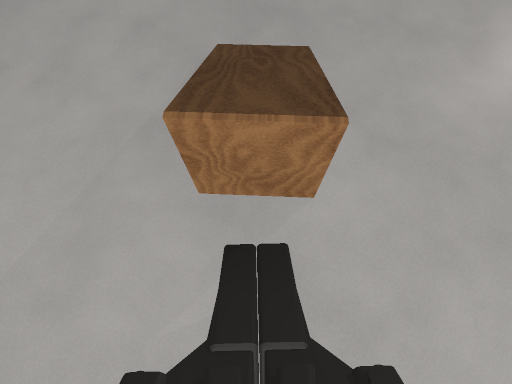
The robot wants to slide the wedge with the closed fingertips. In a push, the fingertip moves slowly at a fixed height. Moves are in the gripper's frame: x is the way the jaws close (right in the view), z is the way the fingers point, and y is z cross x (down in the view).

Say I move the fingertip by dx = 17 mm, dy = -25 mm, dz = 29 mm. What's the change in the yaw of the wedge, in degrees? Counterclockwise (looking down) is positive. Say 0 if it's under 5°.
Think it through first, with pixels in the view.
The push goes from [256, 272] to [298, 166].
In the view, it goes mostly up.
The center of mass is at [259, 111]. Projected to the push's height, it's at [259, 119].
The push's line passes right of the center of mass.
Pushing up, right of the center of mass, turns it counterclockwise.
Answer: 12

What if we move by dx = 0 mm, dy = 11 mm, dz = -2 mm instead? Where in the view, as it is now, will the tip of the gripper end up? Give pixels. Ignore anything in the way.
[257, 302]

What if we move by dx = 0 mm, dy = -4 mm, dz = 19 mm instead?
[255, 229]

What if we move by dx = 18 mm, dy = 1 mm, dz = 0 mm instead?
[311, 274]
